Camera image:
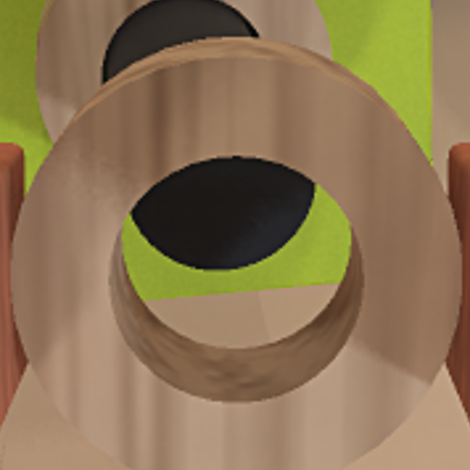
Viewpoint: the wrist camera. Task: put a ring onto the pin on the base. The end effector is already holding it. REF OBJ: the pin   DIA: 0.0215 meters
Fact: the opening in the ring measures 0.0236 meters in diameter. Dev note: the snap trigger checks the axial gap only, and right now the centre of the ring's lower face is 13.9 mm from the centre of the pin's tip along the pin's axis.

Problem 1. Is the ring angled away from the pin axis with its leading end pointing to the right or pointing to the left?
Right
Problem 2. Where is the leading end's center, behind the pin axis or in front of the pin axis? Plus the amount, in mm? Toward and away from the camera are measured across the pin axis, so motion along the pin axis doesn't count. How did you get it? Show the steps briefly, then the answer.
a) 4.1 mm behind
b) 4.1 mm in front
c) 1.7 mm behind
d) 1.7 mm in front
Leading end at (236, 238), pin at (221, 181)
Gap along the axis ≈ 13.9 mm
Pushed straight on, it lands at (222, 195)
Its miss has a component of 14.2 px away from the viewer
Scale that way ≈ 8.48 px/mm
Offset = 14.2 / 8.48 = 1.7 mm
=> c
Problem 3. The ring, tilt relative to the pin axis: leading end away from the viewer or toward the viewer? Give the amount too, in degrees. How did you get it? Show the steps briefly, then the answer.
Leading end at (236, 238)
10 mm back along its center line: (236, 263)
If it were straight, that would be at (248, 274)
The difference has a component of 13.8 px toward the viewer
At about 9.59 px/mm, that's 13.8 / 9.59 = 1.4 mm
Its tail end leans asin(1.4 / 10) = 8° that way, so its leading end points away from the viewer
=> Away, 8°
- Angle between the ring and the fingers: 0°
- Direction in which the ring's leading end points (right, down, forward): [0.00, -0.20, 0.98]
